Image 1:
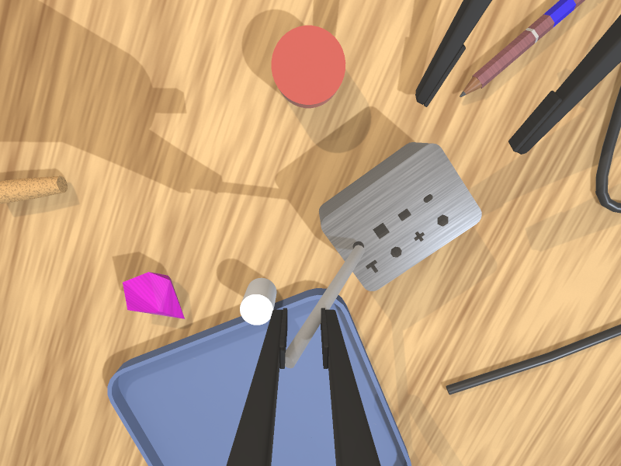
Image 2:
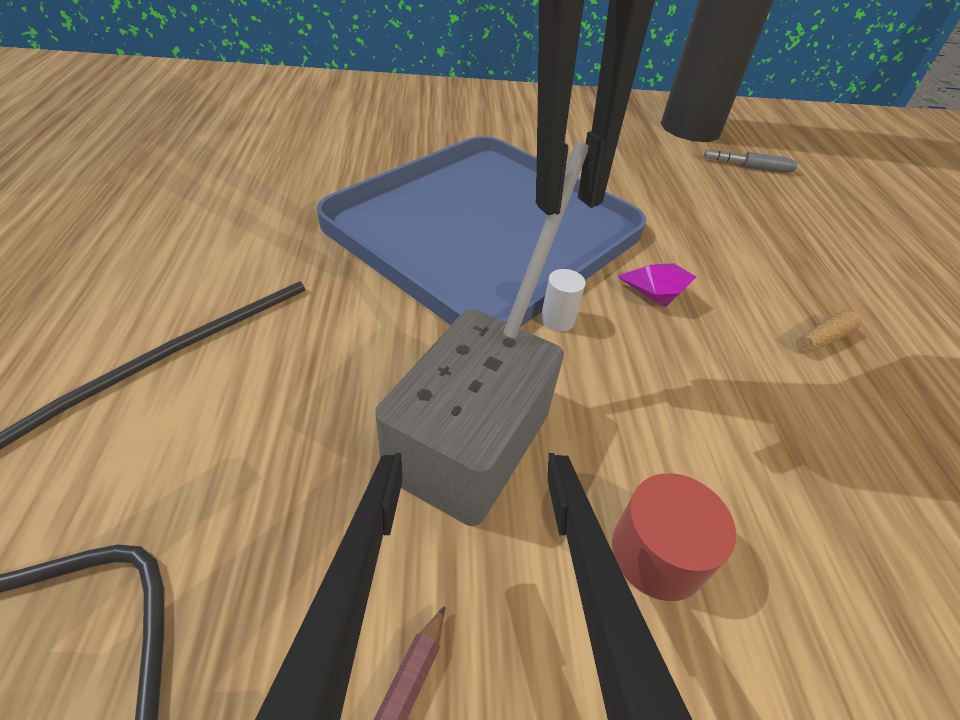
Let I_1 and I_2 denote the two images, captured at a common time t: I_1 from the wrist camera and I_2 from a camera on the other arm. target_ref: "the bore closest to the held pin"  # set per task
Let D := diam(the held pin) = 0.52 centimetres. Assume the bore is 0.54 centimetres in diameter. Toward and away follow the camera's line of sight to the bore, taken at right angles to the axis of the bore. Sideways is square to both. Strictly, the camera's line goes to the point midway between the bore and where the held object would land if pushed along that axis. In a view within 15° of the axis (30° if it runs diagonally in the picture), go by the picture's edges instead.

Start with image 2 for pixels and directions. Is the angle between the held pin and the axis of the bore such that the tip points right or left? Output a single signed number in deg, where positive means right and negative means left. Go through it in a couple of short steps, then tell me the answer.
Tip at [509, 335]
50 mm back along its center line: [558, 207]
If it were straight, that would be at [527, 222]
The difference has a component of 29.9 px right
At about 2.99 px/mm, that's 29.9 / 2.99 = 10.0 mm
Its tail end leans asin(10.0 / 50) = 12° that way, so its tip points left
Answer: -12

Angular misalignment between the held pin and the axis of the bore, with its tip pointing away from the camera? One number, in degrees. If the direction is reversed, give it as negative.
-29
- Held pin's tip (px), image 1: [359, 249]
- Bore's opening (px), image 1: [358, 246]
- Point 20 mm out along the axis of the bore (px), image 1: [364, 258]
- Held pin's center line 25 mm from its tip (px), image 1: [339, 280]
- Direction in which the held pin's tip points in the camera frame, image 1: [0.42, -0.48, 0.77]
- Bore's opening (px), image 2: [509, 342]
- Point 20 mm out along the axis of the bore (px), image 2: [515, 303]
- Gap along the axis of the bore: 3.6 mm
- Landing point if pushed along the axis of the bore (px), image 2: [508, 341]
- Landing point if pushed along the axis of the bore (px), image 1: [358, 247]
